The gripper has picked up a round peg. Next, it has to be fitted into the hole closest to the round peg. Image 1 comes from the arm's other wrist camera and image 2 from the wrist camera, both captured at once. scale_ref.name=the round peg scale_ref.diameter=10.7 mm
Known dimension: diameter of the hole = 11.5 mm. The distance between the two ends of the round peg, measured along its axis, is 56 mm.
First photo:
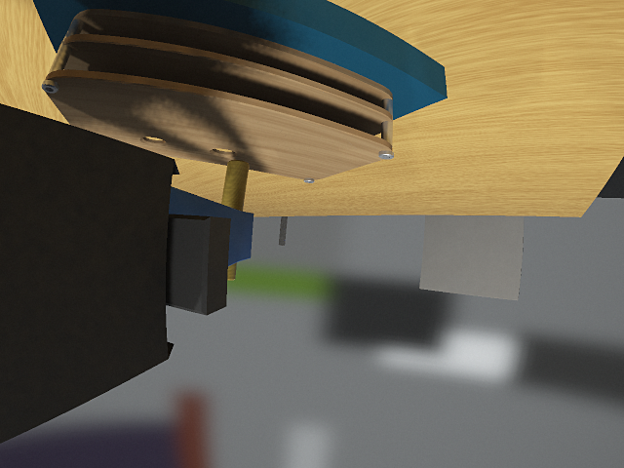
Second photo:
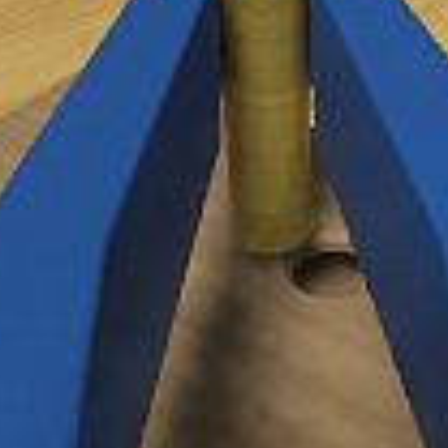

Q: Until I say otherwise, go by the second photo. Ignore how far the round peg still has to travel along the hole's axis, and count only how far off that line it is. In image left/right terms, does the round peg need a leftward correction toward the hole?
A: No
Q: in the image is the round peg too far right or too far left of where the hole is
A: too far left
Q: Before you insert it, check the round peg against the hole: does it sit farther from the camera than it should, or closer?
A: Farther
